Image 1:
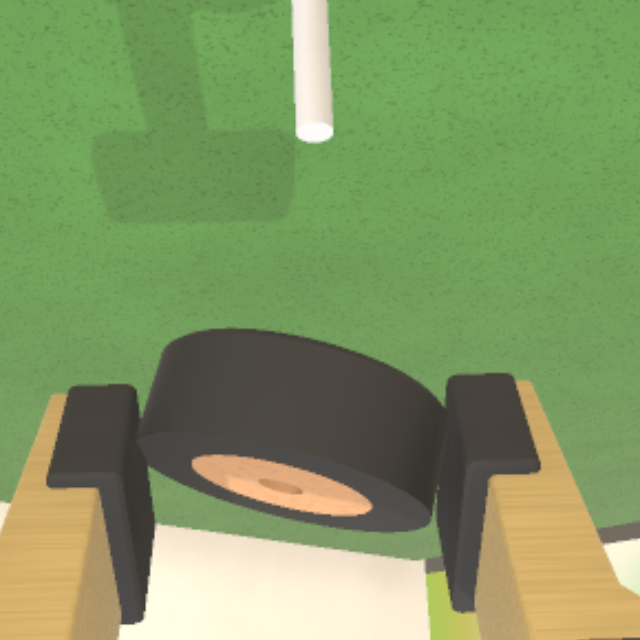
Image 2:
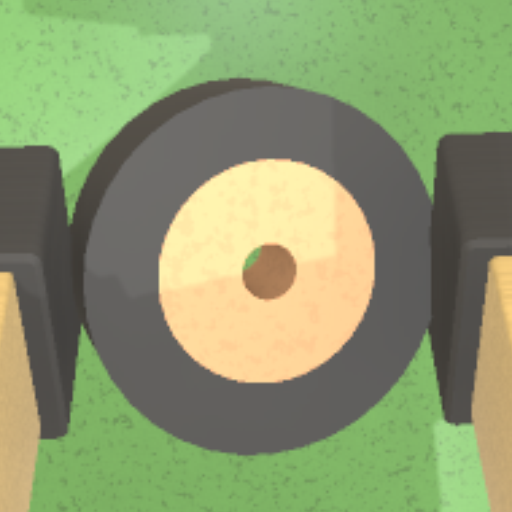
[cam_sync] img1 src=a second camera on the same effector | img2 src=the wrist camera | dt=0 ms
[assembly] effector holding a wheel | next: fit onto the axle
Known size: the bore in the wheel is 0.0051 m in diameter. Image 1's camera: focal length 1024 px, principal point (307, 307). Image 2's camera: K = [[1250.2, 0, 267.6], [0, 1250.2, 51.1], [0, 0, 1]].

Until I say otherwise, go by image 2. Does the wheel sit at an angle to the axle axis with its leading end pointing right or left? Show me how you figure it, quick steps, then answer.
Leading end at (236, 246)
10 mm back along its center line: (264, 267)
If it were straight, that would be at (235, 269)
The difference has a component of 28.7 px right
At about 10.95 px/mm, that's 28.7 / 10.95 = 2.6 mm
Its tail end leans asin(2.6 / 10) = 15° that way, so its leading end points left
So: left
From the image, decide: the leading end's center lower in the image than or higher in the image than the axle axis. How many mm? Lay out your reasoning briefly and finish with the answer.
Leading end at (236, 246), axle at (220, 192)
Gap along the axis ≈ 34.0 mm
Pushed straight on, it lands at (237, 190)
Its miss has a component of 2.3 px up in the image
Scale that way ≈ 7.86 px/mm
Offset = 2.3 / 7.86 = 0.3 mm
So: higher, 0.3 mm
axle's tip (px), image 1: (314, 132)
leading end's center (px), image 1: (305, 388)
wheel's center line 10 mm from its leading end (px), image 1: (284, 471)
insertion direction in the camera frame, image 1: [-0.03, -0.92, 0.39]
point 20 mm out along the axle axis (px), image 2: (216, 222)
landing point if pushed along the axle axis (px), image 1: (297, 133)
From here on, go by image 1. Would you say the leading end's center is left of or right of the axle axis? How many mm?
left, 2.3 mm
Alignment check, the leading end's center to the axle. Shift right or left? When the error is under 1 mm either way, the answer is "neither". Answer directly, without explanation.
right
